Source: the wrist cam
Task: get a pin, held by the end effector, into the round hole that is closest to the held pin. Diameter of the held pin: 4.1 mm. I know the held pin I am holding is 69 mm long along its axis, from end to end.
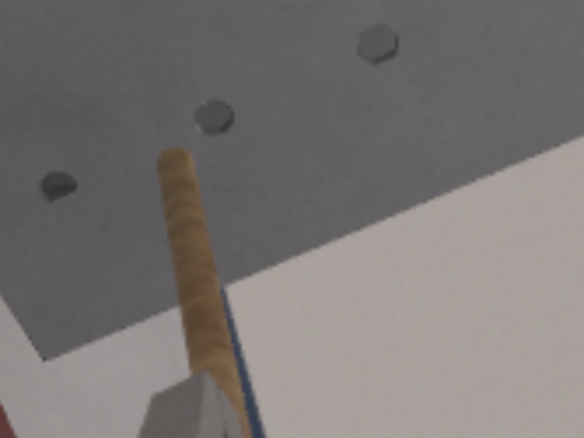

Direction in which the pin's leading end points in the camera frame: [-0.02, -0.45, 0.89]
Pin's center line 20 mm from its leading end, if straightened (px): (186, 260)
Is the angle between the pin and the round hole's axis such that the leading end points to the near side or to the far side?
Far side
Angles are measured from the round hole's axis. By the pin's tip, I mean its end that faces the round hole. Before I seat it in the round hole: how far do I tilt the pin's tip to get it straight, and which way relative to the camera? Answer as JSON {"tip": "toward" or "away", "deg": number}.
{"tip": "toward", "deg": 4}
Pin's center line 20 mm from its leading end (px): (190, 248)
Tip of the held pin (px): (174, 163)
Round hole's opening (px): (214, 118)
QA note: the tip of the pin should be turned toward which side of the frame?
Right
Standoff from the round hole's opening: 6.8 mm
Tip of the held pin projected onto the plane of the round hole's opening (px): (171, 134)
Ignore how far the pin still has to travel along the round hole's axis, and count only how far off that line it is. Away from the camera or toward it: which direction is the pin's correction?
Toward the camera.
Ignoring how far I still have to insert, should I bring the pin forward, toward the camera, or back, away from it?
I should bring it forward.
